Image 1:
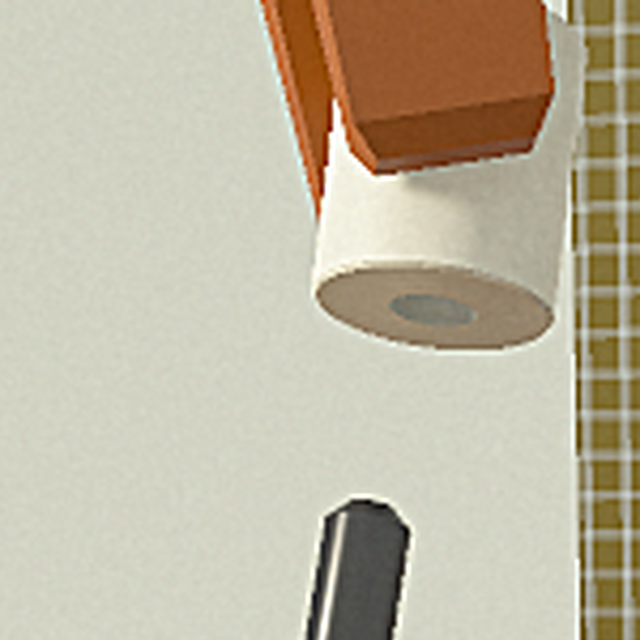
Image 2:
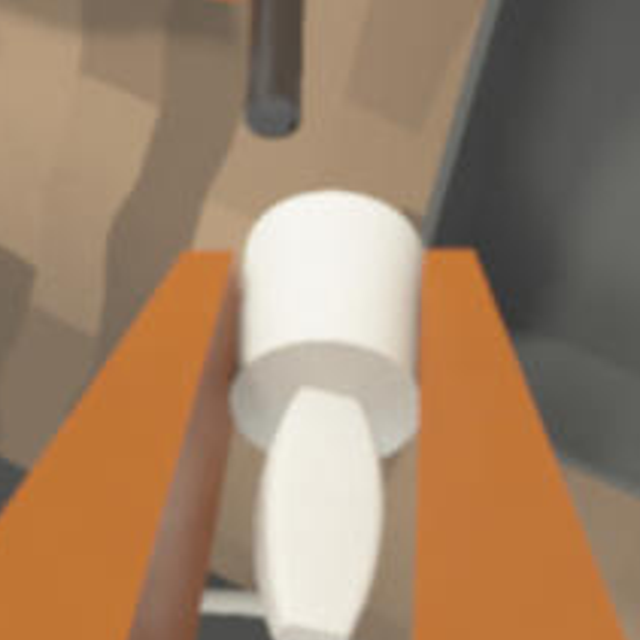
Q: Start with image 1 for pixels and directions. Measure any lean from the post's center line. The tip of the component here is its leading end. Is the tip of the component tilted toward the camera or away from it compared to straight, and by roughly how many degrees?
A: Away from the camera, 2°
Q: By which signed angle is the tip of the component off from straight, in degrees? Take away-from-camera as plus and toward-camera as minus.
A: +2°
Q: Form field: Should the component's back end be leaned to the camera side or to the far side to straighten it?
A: The back end should be leaned 2° to the far side.
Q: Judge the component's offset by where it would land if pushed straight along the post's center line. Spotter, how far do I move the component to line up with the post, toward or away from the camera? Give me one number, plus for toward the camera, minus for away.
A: +6 mm
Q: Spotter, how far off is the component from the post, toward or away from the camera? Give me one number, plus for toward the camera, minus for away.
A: -6 mm
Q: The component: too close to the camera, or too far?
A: Too far
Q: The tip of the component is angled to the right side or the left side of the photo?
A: It is angled to the right side.
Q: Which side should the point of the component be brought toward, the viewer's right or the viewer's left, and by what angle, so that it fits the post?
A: The viewer's left, 2°
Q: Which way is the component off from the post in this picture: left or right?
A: right
